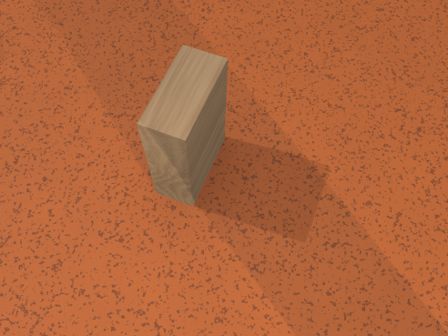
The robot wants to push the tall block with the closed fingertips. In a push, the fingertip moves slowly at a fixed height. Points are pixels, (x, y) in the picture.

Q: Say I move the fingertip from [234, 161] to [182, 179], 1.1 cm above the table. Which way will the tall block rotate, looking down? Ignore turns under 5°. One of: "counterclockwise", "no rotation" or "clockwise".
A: clockwise
